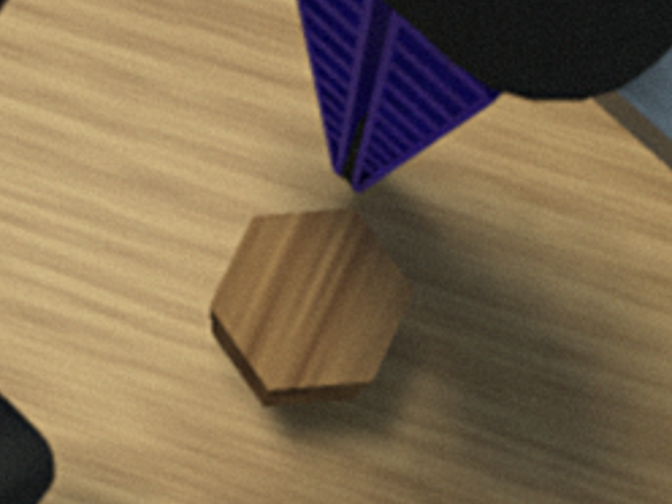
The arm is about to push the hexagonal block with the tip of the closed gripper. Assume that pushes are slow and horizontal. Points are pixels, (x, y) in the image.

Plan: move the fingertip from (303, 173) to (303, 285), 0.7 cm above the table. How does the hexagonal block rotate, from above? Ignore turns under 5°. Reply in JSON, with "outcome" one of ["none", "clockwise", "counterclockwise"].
{"outcome": "none"}

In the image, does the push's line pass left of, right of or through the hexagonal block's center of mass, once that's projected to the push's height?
Through it

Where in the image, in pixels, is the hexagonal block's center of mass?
(305, 313)

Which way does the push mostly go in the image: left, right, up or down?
down
